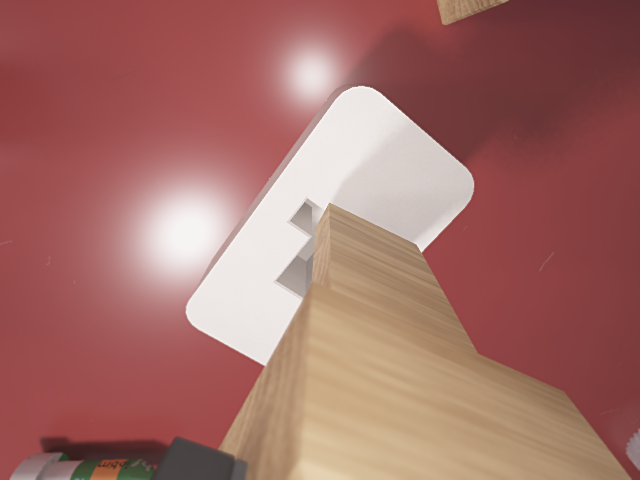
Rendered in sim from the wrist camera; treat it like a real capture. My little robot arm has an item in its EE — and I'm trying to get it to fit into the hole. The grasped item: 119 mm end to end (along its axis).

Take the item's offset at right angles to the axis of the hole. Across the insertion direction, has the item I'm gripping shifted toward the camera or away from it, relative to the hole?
It has shifted toward the camera.
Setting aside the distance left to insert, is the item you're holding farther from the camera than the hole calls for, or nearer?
Nearer
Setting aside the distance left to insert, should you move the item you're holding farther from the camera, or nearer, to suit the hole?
Farther
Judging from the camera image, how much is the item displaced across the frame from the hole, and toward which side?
14.6 mm toward the right
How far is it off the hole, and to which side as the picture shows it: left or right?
14.6 mm to the right
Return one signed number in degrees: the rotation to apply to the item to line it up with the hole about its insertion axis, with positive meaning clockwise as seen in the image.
11
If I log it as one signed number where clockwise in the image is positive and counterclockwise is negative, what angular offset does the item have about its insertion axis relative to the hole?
-11°
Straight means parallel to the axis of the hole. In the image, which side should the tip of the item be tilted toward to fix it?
Left
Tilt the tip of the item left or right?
Left
